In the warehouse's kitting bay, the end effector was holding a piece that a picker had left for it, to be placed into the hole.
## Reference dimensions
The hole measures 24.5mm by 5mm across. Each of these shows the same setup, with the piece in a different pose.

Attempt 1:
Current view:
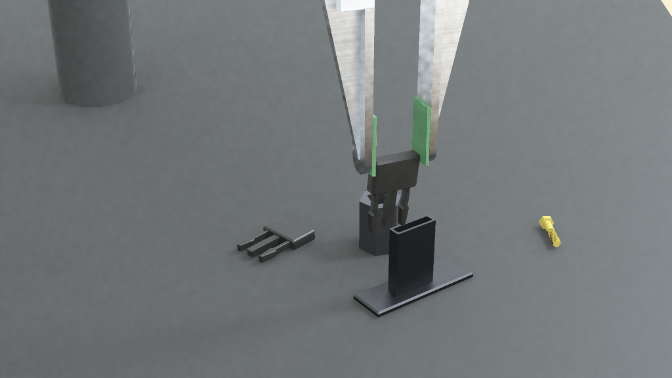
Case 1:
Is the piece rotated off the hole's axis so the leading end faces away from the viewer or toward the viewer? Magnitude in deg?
Away, 2 degrees
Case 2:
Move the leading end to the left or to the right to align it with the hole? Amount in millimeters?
Right, 14.3 mm

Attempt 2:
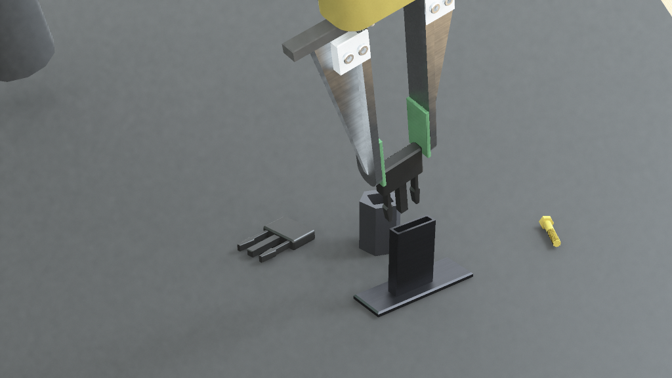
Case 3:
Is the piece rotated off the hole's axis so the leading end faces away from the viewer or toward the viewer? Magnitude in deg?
Away, 22 degrees
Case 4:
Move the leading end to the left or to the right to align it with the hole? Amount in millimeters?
Right, 6.1 mm

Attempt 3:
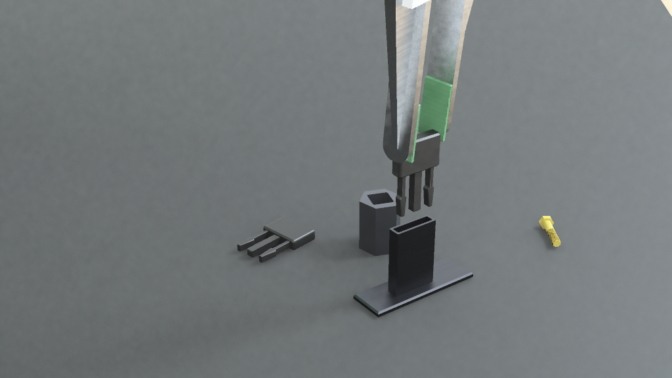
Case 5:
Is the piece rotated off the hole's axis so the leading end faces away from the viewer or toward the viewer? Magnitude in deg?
0 degrees
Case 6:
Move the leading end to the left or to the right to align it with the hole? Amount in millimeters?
Left, 0.5 mm

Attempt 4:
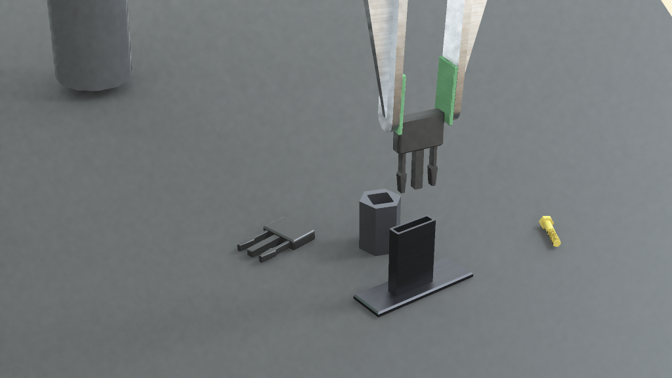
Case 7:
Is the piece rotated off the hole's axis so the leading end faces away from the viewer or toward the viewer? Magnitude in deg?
0 degrees
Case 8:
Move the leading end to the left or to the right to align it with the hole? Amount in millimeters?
Left, 1.3 mm

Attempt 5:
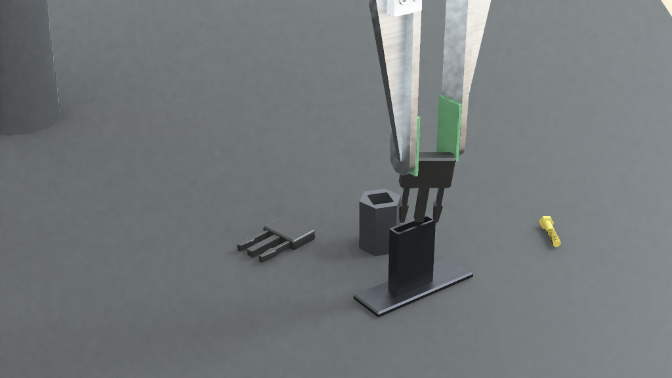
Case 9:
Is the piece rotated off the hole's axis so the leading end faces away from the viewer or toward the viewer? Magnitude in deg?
Away, 8 degrees
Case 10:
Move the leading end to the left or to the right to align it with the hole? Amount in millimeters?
Left, 3.1 mm

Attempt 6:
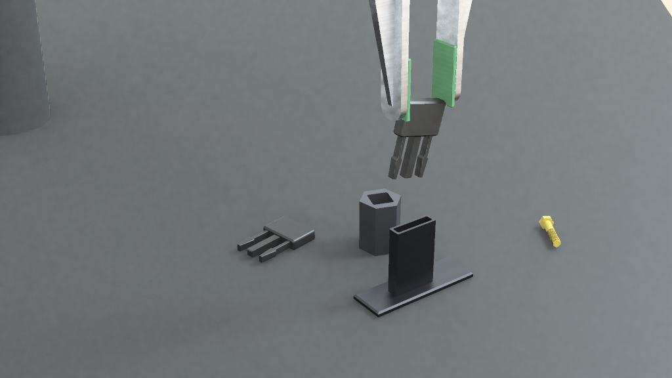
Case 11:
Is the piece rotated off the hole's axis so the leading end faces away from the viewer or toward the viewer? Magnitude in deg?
Toward, 9 degrees
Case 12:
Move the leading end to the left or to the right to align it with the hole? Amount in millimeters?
Right, 4.9 mm

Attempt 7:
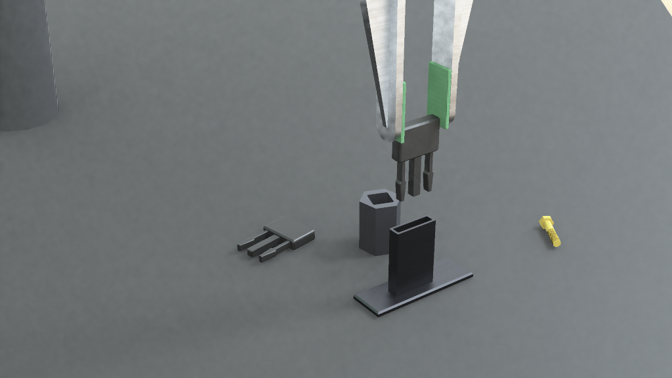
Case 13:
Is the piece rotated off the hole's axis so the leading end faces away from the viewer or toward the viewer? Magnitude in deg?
0 degrees
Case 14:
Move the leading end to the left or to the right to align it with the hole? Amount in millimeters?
0.0 mm
